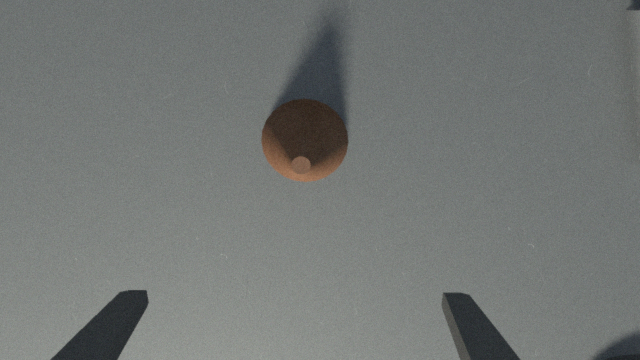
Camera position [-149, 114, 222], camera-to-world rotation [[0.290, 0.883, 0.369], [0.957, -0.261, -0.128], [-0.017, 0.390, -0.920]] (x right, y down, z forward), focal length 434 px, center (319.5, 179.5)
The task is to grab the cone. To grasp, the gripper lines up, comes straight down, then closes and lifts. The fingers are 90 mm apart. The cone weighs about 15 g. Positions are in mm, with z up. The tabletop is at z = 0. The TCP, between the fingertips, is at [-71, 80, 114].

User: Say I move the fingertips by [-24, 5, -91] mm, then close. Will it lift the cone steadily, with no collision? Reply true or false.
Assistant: false

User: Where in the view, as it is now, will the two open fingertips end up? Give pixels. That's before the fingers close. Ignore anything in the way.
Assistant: [207, 132] and [396, 132]

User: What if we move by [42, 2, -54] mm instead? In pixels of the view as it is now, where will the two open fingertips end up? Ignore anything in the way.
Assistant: [236, 291] and [433, 292]

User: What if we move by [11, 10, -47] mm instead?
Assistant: [224, 239] and [443, 240]

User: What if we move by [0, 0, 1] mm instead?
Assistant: [146, 298] and [442, 300]

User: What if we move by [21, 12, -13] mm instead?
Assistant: [217, 312] and [477, 315]
